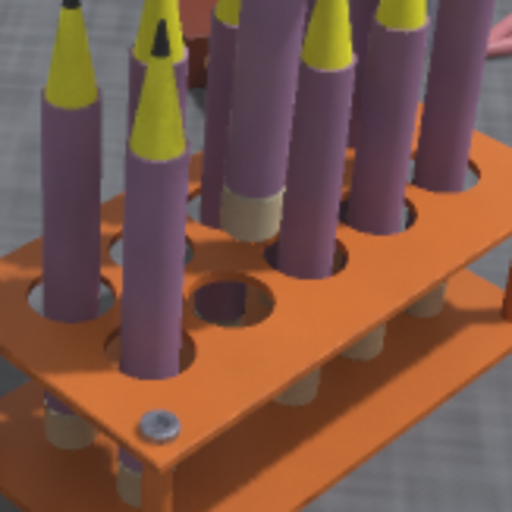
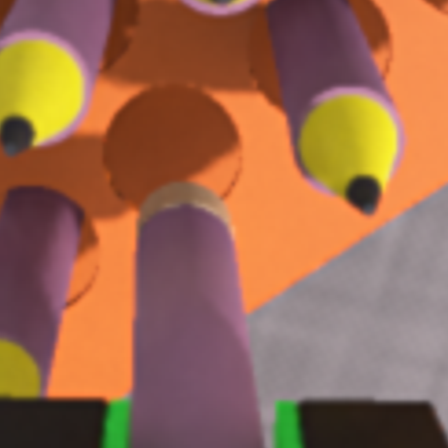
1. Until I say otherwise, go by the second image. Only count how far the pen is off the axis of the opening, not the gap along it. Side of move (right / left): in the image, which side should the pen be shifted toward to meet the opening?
Left
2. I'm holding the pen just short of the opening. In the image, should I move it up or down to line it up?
up
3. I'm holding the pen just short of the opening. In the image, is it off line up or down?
down
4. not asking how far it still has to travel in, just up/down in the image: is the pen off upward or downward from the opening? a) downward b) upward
a
